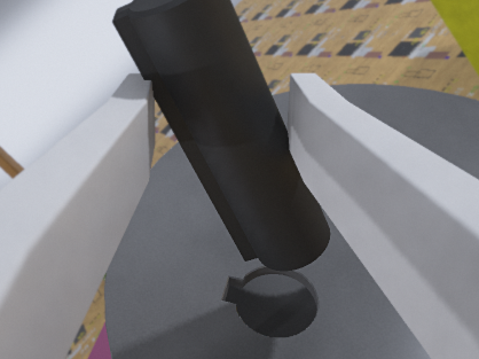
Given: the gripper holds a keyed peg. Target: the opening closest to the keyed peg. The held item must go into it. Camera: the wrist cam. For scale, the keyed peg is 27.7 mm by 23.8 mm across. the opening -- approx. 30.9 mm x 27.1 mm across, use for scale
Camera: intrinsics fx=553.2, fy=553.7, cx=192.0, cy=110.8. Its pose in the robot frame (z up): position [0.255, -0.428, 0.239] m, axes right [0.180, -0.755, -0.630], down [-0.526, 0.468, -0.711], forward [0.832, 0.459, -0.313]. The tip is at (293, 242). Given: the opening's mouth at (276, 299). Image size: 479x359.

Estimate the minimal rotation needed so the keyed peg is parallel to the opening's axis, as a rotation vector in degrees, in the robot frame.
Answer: [21, -4, 0]
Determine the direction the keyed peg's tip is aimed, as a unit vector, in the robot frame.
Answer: [0.04, 0.27, -0.96]
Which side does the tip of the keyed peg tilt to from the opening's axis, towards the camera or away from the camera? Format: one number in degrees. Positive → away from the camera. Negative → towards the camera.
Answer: -3.5
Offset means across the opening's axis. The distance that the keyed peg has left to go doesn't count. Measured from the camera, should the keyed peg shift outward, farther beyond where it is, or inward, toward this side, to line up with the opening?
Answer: Inward
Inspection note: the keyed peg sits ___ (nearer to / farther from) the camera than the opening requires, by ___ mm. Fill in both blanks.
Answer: Farther from, 3.2 mm
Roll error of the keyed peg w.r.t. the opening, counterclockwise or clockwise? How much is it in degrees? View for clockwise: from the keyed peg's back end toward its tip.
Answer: 17.4° counterclockwise
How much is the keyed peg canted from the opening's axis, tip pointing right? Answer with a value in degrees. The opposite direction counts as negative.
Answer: +21.2
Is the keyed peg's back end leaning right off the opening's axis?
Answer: No
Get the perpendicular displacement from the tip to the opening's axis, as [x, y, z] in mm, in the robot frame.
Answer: [-3.2, 3.9, 2.5]
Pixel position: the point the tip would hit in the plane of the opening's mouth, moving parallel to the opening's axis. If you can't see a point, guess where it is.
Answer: (290, 292)
